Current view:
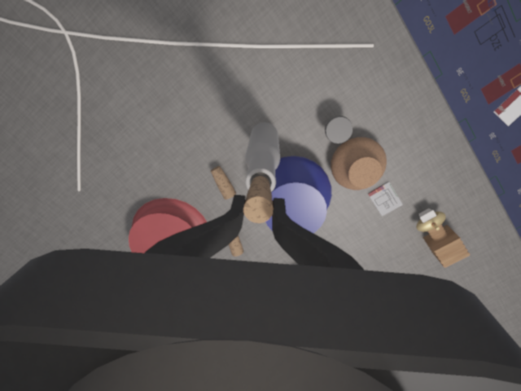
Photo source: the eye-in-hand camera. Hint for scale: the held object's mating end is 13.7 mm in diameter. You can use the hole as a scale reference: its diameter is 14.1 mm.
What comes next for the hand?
Shift the held object 3.2 mm farther from the camera. Then guide it straight in.
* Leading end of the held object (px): (260, 184)
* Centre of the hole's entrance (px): (260, 182)
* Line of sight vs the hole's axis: 22°
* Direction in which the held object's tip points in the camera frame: [0.03, -0.41, 0.91]
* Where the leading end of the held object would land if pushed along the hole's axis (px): (260, 178)
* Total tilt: 0°
